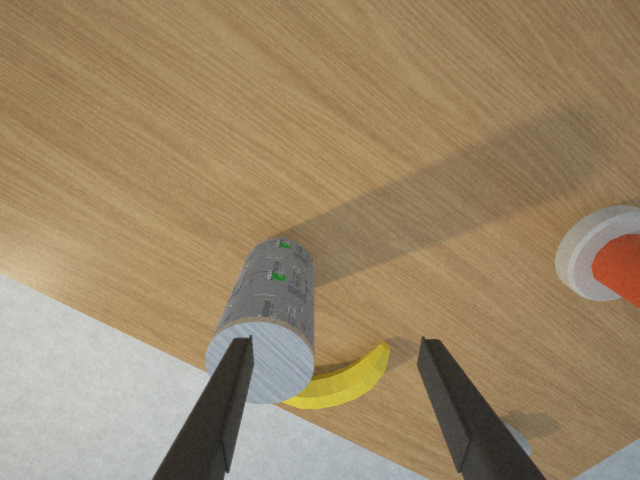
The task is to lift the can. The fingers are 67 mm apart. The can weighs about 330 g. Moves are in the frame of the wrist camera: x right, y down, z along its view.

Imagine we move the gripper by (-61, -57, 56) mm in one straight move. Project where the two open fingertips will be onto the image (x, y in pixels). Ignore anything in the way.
(167, 217) and (283, 219)

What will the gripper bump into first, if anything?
Nothing

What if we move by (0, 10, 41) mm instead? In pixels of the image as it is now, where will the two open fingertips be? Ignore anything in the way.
(269, 343) and (395, 344)

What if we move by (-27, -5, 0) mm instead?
(185, 336) and (352, 337)

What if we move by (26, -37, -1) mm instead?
(316, 257) and (483, 260)

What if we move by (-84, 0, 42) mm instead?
(111, 322) and (237, 323)
